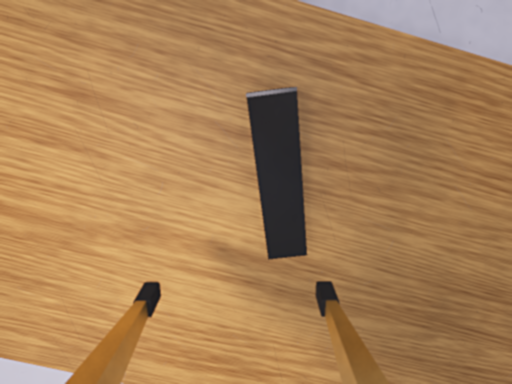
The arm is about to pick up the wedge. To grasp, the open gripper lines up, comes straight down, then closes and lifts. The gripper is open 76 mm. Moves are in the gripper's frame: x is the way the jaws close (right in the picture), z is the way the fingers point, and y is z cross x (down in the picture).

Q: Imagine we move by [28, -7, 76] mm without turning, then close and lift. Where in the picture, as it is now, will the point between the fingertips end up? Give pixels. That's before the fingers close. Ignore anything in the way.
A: [283, 218]

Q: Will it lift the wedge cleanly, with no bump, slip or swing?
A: Yes.

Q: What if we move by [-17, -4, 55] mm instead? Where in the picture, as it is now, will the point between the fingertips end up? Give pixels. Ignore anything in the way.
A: [216, 234]

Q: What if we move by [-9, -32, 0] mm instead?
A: [216, 228]

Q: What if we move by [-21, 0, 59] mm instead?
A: [210, 238]
